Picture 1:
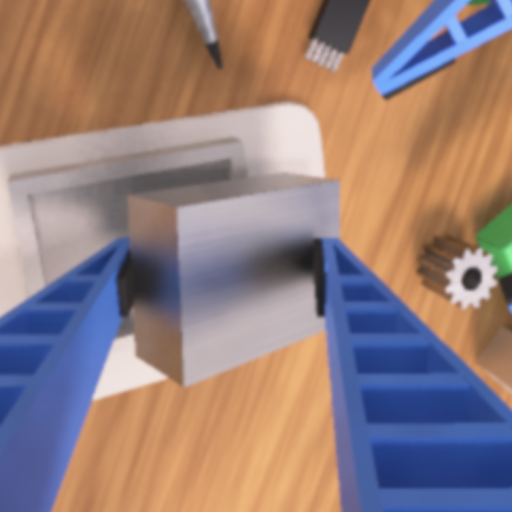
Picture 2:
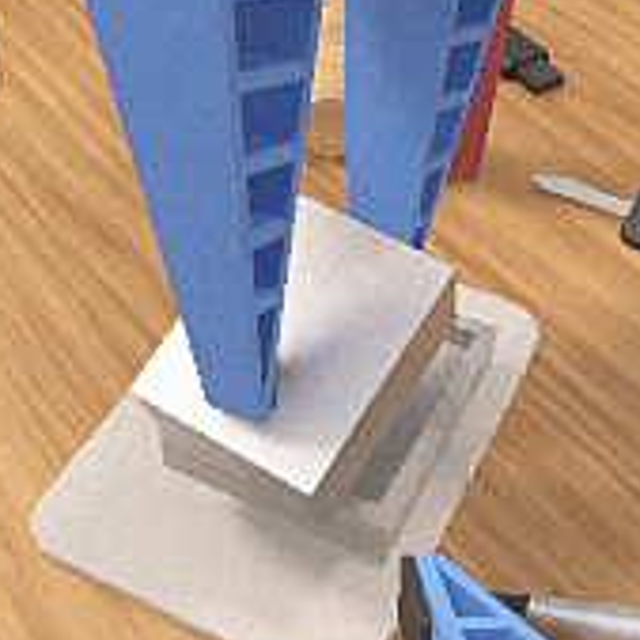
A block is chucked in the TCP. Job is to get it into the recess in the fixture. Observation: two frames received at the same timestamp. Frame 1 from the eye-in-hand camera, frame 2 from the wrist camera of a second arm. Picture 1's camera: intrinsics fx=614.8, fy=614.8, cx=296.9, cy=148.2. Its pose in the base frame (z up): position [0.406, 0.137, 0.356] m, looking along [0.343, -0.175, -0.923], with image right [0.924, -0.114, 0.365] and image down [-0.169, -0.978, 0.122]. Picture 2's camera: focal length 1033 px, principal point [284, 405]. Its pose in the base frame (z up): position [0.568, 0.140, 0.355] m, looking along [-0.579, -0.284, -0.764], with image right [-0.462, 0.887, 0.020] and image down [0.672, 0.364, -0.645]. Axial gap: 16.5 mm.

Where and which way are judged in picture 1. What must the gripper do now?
Swing the block's back end 21.5° left, pivoting on its leading end. Roll it 7.0° counterclockwise, as seen from its back end. Move the block 16 mm left and 2 mm down in the image. Then guide it straight in.
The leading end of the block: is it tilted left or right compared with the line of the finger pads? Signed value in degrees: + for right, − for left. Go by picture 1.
-41.8
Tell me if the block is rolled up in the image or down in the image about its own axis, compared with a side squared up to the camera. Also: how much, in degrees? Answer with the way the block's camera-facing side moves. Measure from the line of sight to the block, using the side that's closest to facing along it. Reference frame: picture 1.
26.1° down
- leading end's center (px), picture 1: [216, 255]
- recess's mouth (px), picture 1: [147, 253]
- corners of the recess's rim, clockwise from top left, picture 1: [27, 194], [231, 157], [251, 303], [59, 354]
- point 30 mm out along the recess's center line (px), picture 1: [165, 287]
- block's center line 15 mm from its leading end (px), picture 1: [250, 267]
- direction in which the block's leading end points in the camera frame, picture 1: [-0.68, -0.07, 0.73]
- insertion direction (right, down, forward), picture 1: [-0.36, -0.12, 0.92]
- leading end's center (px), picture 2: [308, 375]
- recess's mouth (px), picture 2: [337, 376]
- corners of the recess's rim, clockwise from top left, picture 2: [302, 269], [476, 333], [379, 506], [186, 423]
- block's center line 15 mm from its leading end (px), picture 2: [298, 345]
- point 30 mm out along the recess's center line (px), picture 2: [346, 279]
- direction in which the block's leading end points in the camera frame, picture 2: [0.16, 0.36, 0.92]
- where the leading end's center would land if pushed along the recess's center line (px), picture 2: [306, 425]
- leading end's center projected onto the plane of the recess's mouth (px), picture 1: [203, 240]
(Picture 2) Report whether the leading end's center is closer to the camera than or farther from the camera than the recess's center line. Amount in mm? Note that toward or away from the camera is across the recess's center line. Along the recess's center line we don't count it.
15 mm closer
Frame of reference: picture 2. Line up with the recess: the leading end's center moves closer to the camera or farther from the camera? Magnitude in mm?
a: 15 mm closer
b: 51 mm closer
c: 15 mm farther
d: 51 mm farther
c
